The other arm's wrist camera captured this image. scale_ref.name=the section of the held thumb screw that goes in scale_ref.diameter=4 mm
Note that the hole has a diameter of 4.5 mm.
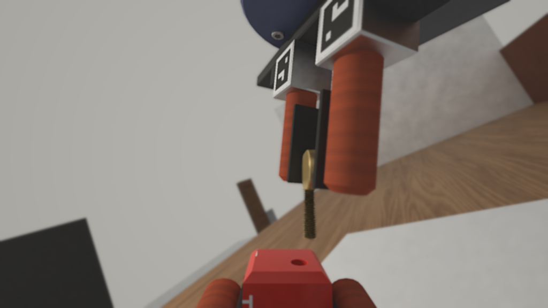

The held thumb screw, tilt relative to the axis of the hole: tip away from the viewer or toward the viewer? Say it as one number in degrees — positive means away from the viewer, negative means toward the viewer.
-4
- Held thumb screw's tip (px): (309, 238)
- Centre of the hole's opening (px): (299, 262)
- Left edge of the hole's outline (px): (291, 261)
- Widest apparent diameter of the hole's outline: 16 px
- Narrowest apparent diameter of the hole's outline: 6 px
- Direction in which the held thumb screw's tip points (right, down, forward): [-0.02, 0.98, -0.19]
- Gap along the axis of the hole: 6.3 mm
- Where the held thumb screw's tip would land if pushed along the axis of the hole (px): (310, 260)
